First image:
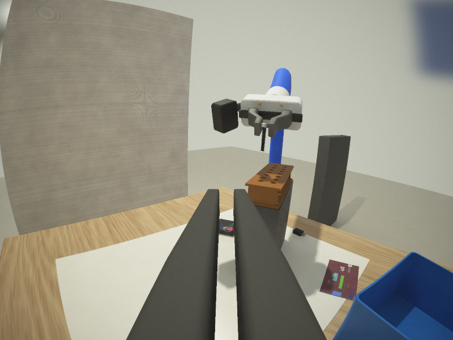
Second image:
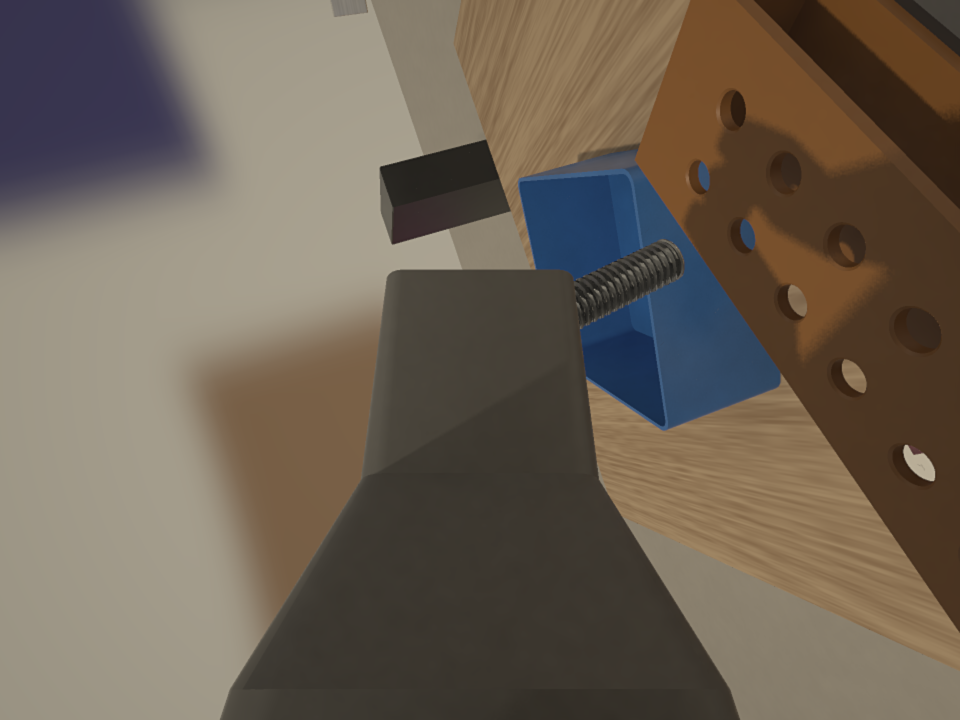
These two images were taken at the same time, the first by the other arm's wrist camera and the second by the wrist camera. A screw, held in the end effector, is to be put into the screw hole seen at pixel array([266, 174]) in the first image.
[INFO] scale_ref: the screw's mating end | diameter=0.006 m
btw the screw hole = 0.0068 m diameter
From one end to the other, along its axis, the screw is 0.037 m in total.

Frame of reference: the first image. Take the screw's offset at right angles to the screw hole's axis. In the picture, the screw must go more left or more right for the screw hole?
More right

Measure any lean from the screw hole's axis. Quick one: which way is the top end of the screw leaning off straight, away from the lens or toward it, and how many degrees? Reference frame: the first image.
Away from the lens, 8.7°

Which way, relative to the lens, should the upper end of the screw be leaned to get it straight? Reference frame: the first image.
Toward the lens
